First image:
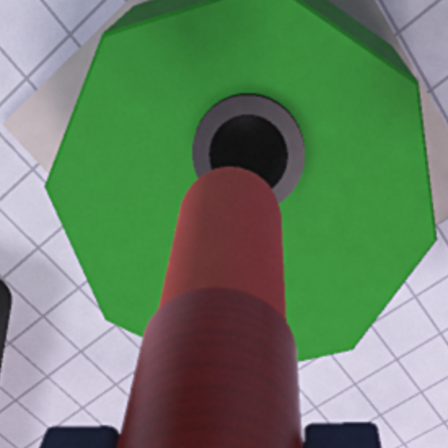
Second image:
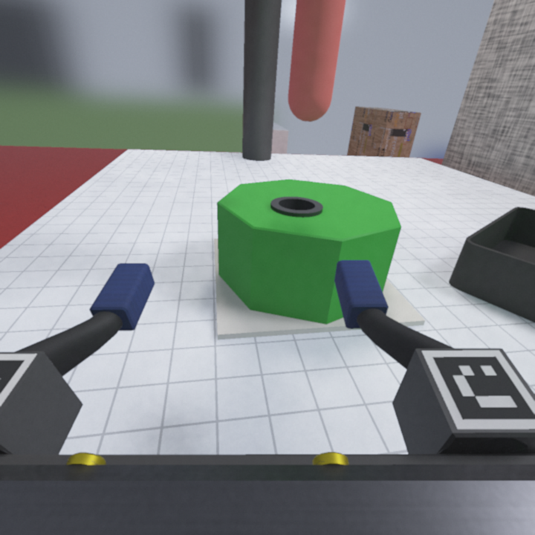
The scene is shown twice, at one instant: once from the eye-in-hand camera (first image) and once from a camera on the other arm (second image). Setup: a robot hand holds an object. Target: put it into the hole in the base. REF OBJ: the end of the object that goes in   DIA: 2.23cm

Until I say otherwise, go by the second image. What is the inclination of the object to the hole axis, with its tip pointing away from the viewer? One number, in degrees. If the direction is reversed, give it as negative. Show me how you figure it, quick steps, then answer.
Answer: If it were straight, the object would be seen about 86° from end-on
It's seen about 89° from end-on
Its rear end leans 89 - 86 = 3° away from the viewer, so its tip points toward the viewer
Answer: -3

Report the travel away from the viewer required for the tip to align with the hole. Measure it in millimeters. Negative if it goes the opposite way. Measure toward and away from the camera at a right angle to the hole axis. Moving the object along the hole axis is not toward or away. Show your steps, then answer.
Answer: The second image: tip at (307, 121), hole at (296, 204)
The first image: tip at (232, 201), hole at (248, 156)
Let g be the gap along the axis, d the offset away from the second image's camera, and s the offset to the right in the second image
s ≈ 0.8 mm
In the second image it looks 42.8 mm out along the axis: 0.95 g + 0.3 d = 42.8
In the first image it looks 9.8 mm out along the axis: 0.29 g + 0.85 d + 0.44 s = 9.8
Solving: g = 46.6 mm, d = -4.8 mm
Answer: +4.8

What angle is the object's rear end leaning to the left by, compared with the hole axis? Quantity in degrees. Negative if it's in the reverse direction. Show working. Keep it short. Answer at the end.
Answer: Tip at (307, 121)
30 mm back along its center line: (314, 52)
If it were straight, that would be at (314, 52)
The difference has a component of 0.5 px to the right
At about 2.1 px/mm, that's 0.5 / 2.1 = 0.2 mm
Its rear end leans asin(0.2 / 30) = 0° that way
Answer: 0
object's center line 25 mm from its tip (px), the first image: (228, 252)
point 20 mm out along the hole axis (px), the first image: (246, 180)
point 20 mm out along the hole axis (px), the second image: (300, 170)
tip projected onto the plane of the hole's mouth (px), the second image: (297, 206)
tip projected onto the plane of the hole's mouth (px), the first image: (239, 142)
